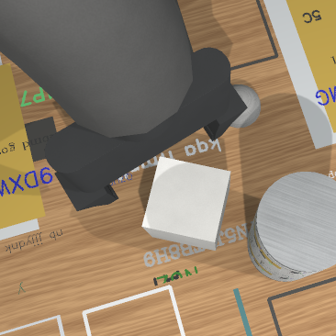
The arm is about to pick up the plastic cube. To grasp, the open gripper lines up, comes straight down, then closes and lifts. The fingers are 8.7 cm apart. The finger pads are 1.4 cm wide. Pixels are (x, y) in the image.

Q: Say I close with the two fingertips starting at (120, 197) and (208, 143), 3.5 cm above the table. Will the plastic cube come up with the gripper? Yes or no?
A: No
